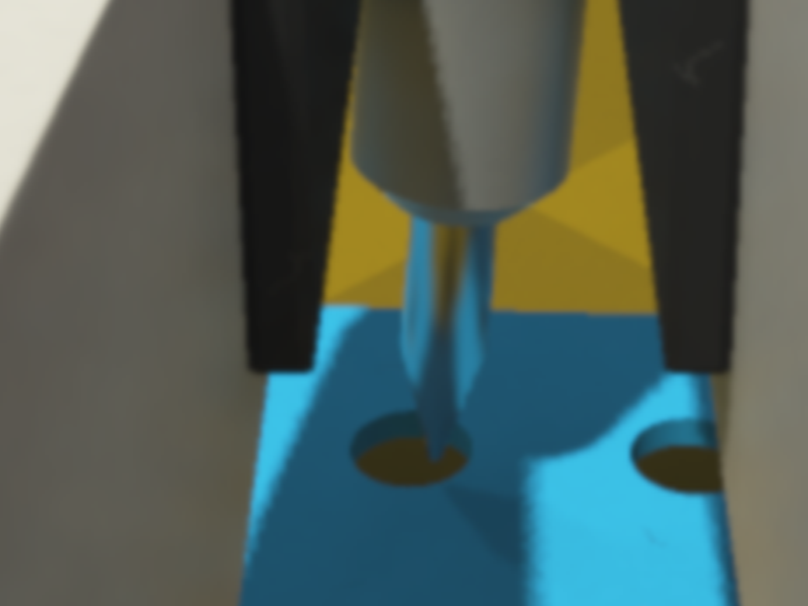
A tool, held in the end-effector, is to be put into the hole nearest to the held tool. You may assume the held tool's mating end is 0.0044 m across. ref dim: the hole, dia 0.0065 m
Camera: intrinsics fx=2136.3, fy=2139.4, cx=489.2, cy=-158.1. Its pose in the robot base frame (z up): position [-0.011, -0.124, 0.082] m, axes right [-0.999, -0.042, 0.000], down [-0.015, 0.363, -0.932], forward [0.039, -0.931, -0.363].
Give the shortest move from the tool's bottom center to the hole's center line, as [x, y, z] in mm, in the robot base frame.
[1.4, -2.5, 0.0]
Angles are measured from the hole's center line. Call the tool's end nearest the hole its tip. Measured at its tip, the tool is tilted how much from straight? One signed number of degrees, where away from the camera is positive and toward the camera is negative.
-2°
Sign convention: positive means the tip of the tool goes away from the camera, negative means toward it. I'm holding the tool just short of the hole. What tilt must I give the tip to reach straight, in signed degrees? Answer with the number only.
2
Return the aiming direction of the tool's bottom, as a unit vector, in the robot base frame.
[0.08, 0.04, -1.00]
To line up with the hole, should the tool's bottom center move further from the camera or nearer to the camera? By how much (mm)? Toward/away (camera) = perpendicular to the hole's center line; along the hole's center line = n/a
Further, 2.6 mm
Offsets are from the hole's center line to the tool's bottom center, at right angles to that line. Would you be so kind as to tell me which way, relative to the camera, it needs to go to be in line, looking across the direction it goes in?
Away from the camera
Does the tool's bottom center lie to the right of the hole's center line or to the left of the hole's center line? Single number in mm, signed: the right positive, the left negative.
1.2
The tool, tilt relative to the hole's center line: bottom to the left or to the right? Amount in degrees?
Left, 5°
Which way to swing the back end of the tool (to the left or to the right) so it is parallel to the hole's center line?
Left
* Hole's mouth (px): (411, 448)
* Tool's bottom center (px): (434, 456)
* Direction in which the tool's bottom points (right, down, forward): [-0.08, 0.94, 0.33]
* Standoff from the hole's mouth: 1.4 mm
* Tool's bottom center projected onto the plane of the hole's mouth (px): (435, 478)
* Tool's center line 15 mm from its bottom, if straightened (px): (432, 204)
